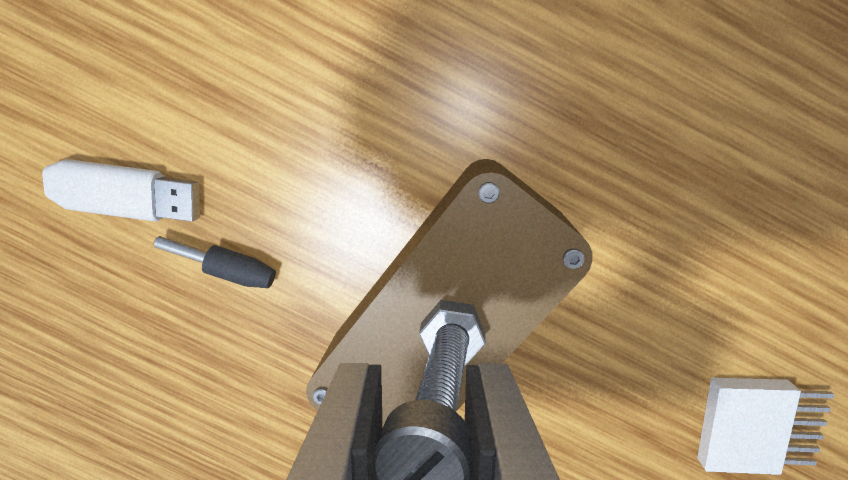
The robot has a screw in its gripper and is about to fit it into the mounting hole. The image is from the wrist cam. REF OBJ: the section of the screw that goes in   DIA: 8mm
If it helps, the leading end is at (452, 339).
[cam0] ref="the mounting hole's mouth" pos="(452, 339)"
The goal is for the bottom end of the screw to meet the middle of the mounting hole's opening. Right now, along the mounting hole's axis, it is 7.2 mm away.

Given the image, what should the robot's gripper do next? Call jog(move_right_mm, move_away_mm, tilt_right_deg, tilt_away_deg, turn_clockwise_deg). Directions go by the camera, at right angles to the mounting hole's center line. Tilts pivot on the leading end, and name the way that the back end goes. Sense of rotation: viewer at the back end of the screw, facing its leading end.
jog(0.1, 3.8, 5, 0, 0)
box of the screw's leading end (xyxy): [435, 324, 468, 353]
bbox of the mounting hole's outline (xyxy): [435, 323, 469, 354]
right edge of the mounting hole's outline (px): (469, 340)
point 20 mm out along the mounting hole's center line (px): (449, 384)
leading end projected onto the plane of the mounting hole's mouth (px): (452, 325)
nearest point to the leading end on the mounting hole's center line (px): (451, 353)
